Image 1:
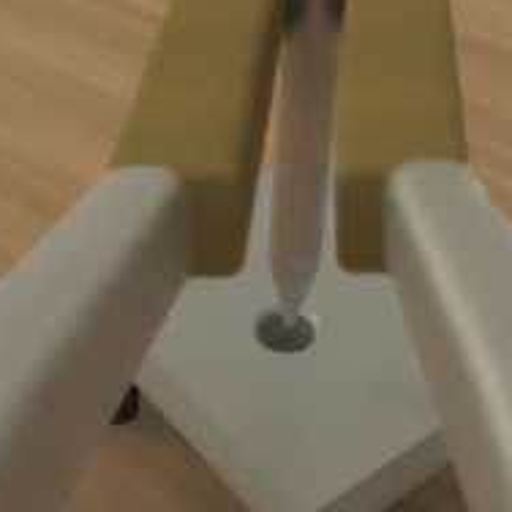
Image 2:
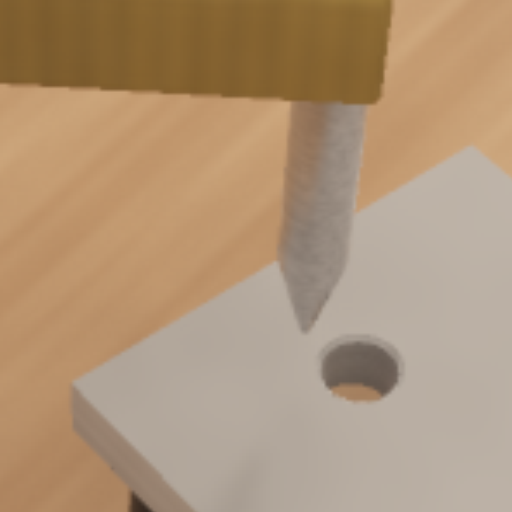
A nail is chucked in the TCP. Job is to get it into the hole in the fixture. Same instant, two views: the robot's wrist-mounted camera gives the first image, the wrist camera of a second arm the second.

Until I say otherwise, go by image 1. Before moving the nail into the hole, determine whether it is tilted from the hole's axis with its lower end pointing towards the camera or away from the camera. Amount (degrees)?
0°

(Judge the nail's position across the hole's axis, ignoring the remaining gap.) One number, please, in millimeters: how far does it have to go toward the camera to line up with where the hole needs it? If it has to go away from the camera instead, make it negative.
-5 mm
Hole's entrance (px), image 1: [286, 328]
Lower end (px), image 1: [288, 325]
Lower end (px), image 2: [304, 329]
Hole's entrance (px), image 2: [360, 368]
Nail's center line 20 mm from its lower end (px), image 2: [323, 158]
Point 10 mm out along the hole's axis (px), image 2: [371, 290]
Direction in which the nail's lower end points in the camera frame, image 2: [0.02, 0.52, 0.85]
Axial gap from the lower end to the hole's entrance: 5 mm
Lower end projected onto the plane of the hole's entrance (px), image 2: [300, 367]
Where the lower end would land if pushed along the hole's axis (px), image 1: [285, 361]

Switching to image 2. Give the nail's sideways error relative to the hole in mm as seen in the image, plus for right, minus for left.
-5 mm

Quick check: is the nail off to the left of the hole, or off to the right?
It's off to the left.
